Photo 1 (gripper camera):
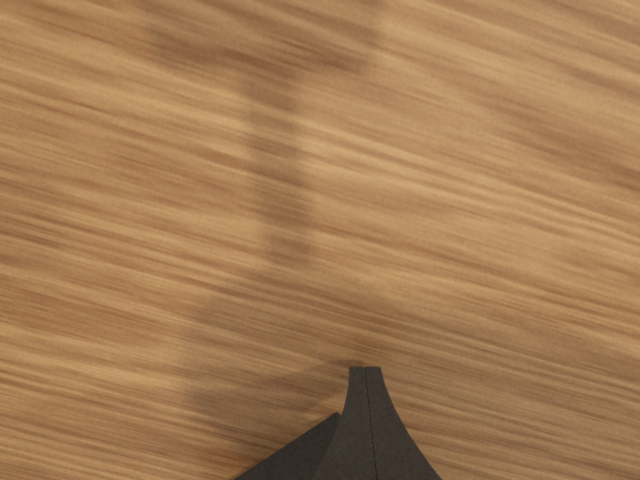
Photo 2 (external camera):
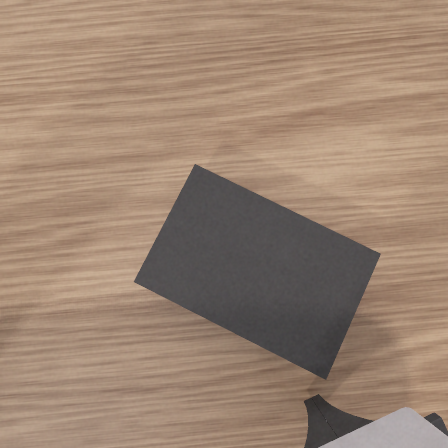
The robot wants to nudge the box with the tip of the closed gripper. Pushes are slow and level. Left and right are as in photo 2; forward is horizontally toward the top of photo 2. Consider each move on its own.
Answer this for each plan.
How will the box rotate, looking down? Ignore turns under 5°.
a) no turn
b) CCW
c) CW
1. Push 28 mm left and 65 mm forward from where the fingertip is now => b
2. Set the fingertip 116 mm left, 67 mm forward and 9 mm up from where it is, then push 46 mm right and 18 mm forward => c
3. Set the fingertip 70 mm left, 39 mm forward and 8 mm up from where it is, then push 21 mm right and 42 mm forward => a
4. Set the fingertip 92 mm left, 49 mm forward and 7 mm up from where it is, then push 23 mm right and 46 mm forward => c
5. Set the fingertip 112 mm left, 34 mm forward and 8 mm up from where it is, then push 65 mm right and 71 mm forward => c
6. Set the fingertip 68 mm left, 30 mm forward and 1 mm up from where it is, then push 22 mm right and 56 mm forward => a
